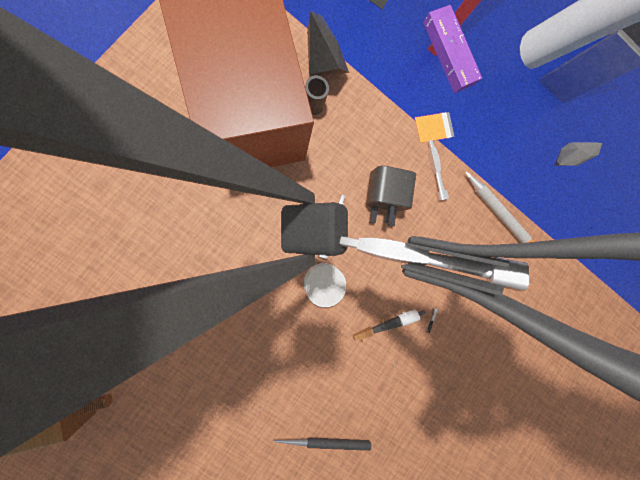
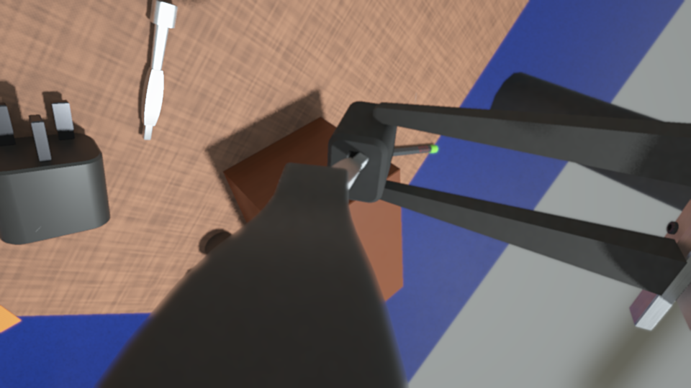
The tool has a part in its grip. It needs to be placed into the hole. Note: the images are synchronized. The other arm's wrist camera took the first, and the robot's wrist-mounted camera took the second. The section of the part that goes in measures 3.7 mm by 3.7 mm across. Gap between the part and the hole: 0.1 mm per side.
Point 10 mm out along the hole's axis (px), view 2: [346, 172]
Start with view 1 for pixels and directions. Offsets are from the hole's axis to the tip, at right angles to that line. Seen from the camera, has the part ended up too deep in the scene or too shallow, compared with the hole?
Too shallow
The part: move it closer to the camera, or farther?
Farther
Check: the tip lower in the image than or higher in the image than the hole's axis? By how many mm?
Higher, 0.1 mm
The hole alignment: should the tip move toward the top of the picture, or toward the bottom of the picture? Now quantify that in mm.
Down, 0.1 mm
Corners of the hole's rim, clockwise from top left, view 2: [348, 150], [359, 152], [359, 162], [347, 160]
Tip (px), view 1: [341, 240]
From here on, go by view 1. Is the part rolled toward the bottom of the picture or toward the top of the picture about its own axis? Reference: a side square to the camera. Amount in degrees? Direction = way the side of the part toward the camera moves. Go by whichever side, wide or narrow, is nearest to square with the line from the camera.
Can't tell exactly from this view: somewhere between 69.0° up and 8.0° up. I'd look again from closer, or from another side.
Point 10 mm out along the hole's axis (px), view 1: [361, 241]
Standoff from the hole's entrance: 0.6 mm
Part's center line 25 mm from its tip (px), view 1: [395, 251]
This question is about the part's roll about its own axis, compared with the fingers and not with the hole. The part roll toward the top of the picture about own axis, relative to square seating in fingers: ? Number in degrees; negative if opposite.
21.0
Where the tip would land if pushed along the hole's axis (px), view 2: [362, 158]
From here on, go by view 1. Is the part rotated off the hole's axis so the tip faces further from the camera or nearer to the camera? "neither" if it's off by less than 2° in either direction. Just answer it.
Nearer
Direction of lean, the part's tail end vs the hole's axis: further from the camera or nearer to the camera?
Further
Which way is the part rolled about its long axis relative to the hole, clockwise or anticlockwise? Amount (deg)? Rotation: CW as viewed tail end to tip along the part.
Clockwise, 21.2°
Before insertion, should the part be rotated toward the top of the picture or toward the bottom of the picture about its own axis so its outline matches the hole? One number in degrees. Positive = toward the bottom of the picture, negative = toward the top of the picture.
21.2
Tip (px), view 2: [361, 159]
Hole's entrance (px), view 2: [353, 156]
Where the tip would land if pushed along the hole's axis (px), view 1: [340, 240]
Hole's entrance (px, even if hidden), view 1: [342, 241]
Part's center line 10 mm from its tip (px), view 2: [351, 169]
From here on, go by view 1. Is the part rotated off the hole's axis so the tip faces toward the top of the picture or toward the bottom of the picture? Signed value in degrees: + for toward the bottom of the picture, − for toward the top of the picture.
-9.2
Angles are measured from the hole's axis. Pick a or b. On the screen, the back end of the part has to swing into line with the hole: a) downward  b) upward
b
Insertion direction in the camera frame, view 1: [-0.87, 0.00, 0.49]
